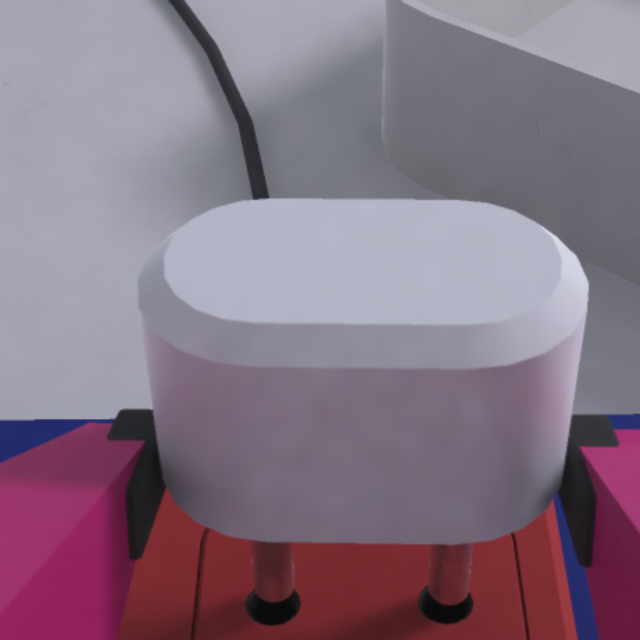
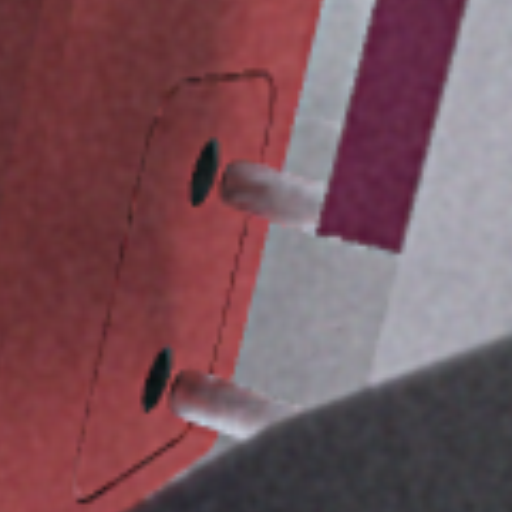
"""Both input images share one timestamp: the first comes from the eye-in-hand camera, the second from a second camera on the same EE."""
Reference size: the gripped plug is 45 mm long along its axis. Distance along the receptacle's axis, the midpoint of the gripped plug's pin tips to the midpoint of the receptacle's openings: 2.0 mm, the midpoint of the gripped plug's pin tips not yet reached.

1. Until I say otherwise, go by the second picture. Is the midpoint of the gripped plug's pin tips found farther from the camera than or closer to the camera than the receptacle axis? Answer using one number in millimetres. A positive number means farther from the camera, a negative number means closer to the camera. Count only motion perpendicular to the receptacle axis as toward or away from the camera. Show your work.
The second picture: tip at [201, 286], receptacle at [181, 277]
The first picture: tip at [361, 590], receptacle at [359, 603]
Let g be the gap along the axis, d the offset away from the second picture's camera, and s the offset downward in the second picture
s ≈ 0.2 mm
In the second picture it looks 1.9 mm out along the axis: 0.94 g + 0.33 d = 1.9
In the first picture it looks 1.3 mm out along the axis: 0.62 g + 0.76 d - 0.2 s = 1.3
Solving: g = 2.0 mm, d = 0.2 mm
Answer: 0.2

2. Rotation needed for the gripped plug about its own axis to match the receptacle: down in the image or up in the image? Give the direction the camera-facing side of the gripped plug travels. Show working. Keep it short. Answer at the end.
Across its tip, its midline runs from [171, 411] to [232, 157]
Matched to the receptacle, that would run from [172, 410] to [231, 157]
So it's rolled about 2° up in the image
Answer: down

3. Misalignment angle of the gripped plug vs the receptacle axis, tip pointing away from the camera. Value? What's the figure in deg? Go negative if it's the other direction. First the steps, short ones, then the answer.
If it were straight, the gripped plug would be seen about 72° from end-on
It's seen about 72° from end-on
Its rear end leans 72 - 72 = 0°
Answer: 0

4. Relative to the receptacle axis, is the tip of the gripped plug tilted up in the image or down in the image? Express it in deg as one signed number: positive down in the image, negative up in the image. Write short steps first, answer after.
Tip at [201, 286]
10 mm back along its center line: [307, 321]
If it were straight, that would be at [307, 321]
The difference has a component of 0.1 px up in the image
At about 11.87 px/mm, that's 0.1 / 11.87 = 0.0 mm
Its rear end leans asin(0.0 / 10) = 0° that way
Answer: 0
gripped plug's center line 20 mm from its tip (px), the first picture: [361, 461]
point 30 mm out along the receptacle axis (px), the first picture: [359, 404]
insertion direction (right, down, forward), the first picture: [0.01, 0.75, 0.66]
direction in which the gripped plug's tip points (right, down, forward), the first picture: [0.01, 0.75, 0.66]
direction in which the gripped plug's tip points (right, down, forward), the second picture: [-0.91, -0.28, 0.31]
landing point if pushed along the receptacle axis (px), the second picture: [181, 279]
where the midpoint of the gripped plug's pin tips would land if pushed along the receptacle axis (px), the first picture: [361, 601]
